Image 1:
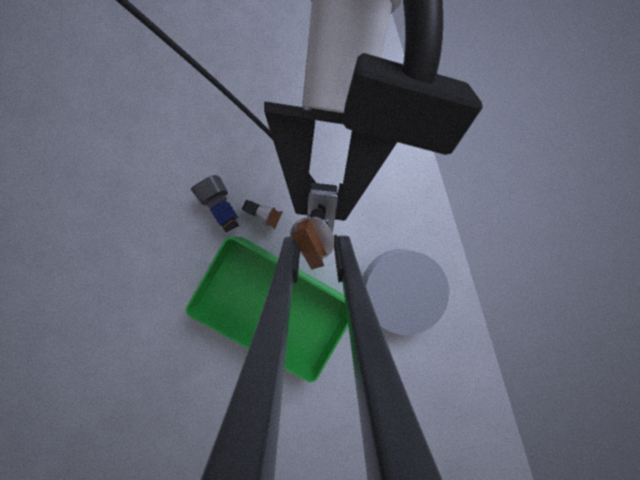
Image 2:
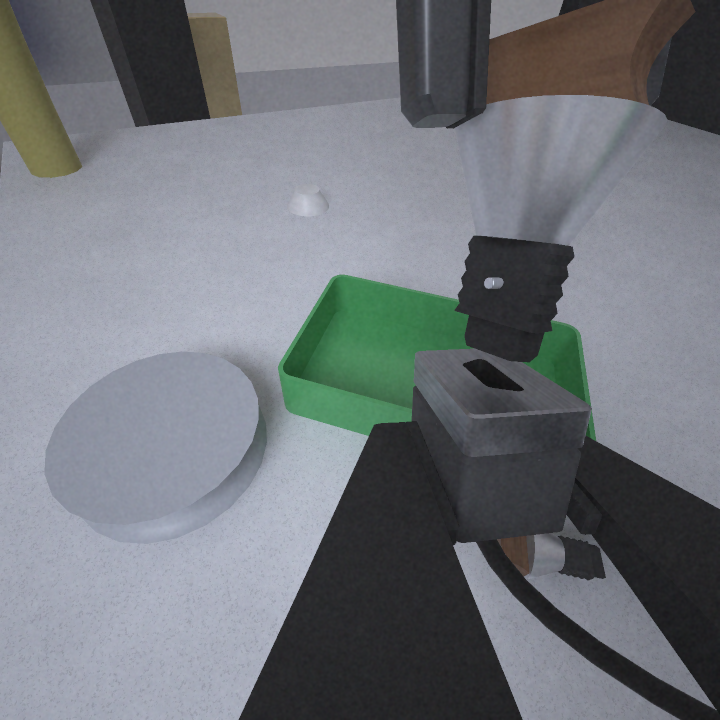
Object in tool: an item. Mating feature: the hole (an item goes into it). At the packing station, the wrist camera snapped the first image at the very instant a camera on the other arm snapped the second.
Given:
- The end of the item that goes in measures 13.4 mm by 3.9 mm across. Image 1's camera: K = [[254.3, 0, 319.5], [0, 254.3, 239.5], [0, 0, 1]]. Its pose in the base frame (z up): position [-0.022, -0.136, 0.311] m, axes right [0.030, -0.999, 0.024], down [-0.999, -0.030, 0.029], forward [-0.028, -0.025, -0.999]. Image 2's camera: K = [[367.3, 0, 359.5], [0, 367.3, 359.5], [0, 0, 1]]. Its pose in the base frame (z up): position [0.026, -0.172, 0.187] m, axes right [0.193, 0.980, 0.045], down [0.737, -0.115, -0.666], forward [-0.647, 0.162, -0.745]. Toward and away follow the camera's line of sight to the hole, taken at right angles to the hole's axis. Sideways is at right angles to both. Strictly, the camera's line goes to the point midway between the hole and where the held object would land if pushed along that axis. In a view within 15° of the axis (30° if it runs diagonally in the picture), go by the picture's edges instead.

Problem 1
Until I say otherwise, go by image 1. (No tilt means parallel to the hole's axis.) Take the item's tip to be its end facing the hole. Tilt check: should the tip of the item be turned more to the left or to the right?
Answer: left
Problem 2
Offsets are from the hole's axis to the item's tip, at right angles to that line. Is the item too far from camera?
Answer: No
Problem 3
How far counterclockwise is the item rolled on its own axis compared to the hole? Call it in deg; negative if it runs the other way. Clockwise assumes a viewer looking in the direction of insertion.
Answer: 31
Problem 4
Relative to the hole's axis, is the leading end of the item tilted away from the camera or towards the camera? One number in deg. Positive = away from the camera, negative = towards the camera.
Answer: 0
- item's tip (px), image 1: x=321, y=215
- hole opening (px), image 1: x=321, y=214
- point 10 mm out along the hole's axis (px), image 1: x=320, y=220
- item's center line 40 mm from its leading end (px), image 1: x=309, y=245
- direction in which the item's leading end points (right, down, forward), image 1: [0.16, -0.48, 0.86]
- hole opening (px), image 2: x=488, y=373
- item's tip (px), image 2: x=492, y=351
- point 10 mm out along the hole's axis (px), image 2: x=495, y=318
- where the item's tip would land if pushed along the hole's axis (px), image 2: x=489, y=375
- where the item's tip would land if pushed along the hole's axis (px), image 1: x=321, y=213
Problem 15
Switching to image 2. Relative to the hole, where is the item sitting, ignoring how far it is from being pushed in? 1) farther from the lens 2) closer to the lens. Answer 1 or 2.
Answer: 2
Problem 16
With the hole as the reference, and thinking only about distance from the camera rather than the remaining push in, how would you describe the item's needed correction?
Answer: Further from the camera
